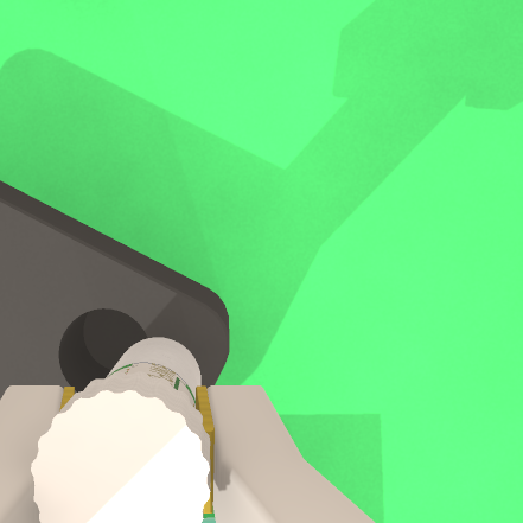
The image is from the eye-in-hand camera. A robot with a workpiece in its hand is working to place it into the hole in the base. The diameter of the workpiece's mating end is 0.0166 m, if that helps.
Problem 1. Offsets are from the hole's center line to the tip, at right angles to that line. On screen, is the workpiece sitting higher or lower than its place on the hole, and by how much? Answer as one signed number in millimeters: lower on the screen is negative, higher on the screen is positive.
-4 mm
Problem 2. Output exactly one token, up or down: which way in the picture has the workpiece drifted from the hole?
down
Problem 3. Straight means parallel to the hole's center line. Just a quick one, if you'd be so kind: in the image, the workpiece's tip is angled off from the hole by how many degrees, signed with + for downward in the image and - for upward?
+2°
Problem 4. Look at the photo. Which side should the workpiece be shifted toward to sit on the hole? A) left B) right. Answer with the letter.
A
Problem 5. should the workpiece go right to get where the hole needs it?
no
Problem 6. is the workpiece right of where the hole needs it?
yes
